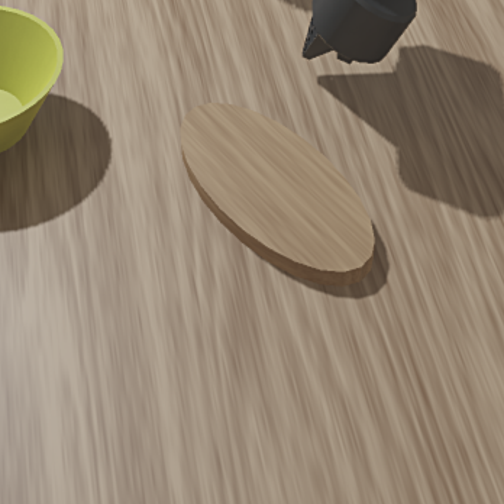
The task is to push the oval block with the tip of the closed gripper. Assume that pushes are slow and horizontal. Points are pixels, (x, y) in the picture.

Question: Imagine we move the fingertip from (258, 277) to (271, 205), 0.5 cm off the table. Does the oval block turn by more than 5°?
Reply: Yes.
